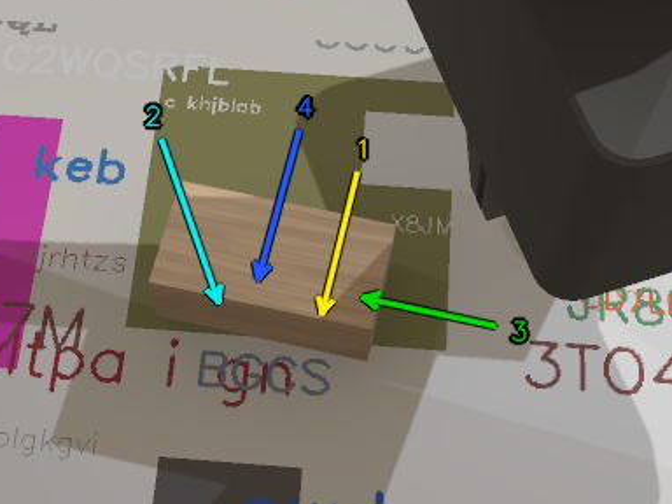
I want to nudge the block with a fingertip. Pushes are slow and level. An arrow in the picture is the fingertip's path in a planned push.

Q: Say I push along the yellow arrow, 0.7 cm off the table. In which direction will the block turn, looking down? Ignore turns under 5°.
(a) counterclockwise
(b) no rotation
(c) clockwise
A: c
